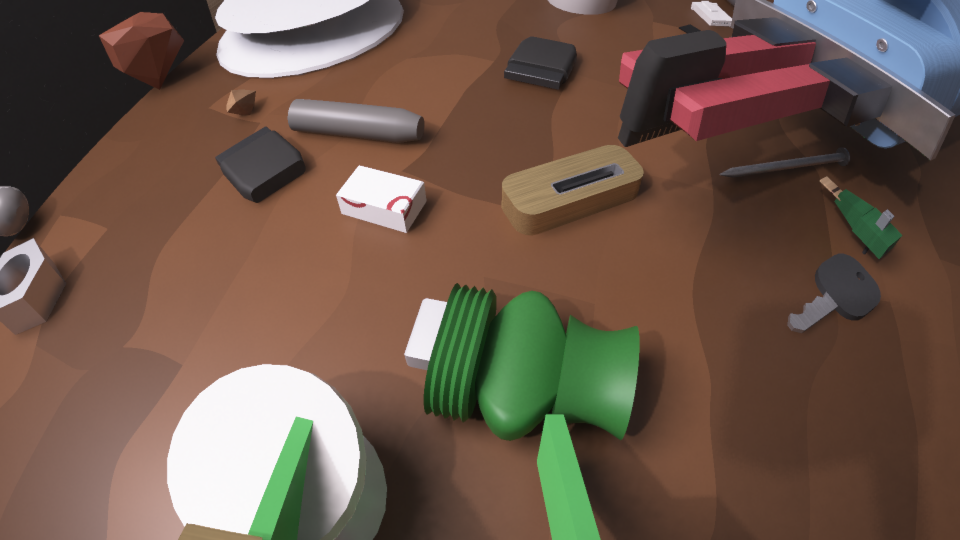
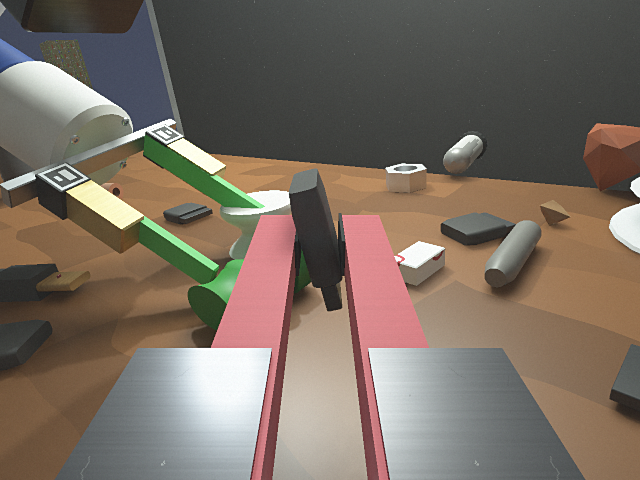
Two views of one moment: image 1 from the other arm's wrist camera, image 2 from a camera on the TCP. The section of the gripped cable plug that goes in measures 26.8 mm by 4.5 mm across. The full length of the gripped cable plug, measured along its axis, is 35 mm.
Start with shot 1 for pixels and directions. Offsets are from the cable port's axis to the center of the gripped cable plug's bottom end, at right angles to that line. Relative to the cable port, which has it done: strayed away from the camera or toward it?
toward
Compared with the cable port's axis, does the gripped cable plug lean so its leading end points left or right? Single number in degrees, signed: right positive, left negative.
-4
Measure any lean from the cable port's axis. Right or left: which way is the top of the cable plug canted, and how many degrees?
Right, 4 degrees
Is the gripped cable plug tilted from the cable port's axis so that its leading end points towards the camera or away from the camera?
away
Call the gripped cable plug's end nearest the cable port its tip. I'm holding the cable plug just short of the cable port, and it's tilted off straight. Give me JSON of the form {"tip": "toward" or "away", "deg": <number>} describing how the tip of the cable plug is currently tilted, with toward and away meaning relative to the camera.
{"tip": "away", "deg": 7}
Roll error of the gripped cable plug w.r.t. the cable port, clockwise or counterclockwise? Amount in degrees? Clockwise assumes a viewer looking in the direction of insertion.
0°
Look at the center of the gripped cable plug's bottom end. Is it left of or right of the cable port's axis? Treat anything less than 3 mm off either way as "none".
right
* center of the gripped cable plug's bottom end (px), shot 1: [655, 132]
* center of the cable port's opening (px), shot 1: [588, 178]
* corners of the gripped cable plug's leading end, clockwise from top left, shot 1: [616, 137], [683, 117], [691, 127], [624, 148]
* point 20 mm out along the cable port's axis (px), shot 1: [596, 134]
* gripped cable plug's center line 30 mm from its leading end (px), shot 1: [683, 57]
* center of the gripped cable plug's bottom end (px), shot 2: [333, 287]
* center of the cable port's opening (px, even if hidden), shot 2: [385, 342]
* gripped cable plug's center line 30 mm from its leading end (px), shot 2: [308, 196]
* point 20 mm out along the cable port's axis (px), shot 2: [383, 294]
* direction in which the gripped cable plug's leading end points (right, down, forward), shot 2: [0.25, 0.90, 0.36]
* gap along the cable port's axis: 30.4 mm
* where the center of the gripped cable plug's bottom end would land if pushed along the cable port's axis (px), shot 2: [342, 365]
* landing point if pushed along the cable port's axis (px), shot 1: [637, 200]
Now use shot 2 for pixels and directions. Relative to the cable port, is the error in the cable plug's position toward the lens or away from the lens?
Toward the lens
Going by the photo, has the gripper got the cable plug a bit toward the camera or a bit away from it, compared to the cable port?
A bit toward the camera, 10.9 mm.
